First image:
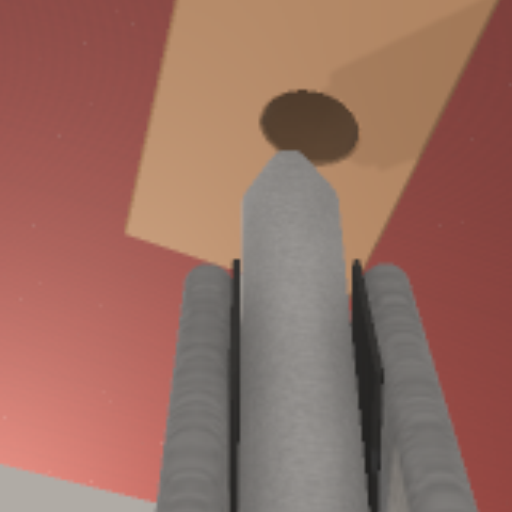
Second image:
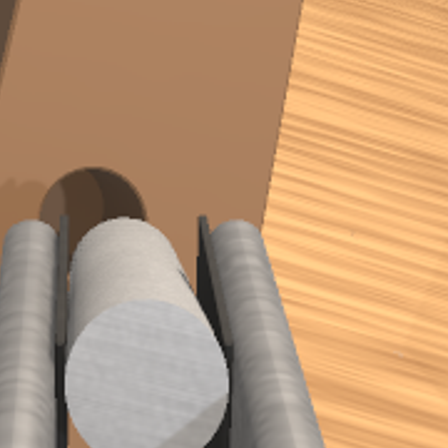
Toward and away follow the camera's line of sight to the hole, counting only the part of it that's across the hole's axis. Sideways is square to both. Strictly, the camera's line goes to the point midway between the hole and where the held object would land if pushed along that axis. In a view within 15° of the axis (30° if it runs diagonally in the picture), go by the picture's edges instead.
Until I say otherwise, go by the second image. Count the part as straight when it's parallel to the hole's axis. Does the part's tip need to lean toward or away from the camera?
It needs to lean toward the camera.
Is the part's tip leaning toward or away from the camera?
It's leaning away from the camera.
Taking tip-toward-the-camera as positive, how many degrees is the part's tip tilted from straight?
-11 degrees
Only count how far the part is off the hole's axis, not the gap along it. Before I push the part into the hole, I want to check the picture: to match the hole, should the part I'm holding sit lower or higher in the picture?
higher
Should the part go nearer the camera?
Yes
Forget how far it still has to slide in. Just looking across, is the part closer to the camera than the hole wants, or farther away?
farther away
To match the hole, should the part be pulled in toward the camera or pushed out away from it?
Pulled in
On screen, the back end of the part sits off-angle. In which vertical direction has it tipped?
Down
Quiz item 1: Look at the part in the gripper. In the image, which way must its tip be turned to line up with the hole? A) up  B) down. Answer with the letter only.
B
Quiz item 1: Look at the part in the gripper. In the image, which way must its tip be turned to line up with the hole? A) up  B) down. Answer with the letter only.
B
